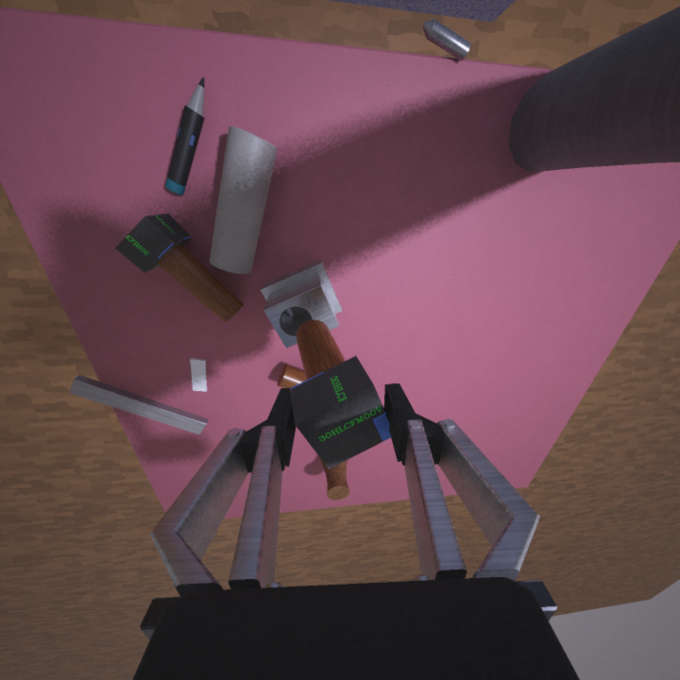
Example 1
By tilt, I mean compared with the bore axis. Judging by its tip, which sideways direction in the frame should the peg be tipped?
Right

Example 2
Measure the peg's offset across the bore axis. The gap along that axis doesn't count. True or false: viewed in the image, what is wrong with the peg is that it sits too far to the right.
True

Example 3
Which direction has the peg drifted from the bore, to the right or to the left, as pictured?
It has drifted to the right.

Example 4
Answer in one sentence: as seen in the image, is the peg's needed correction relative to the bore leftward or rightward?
Its needed correction is leftward.
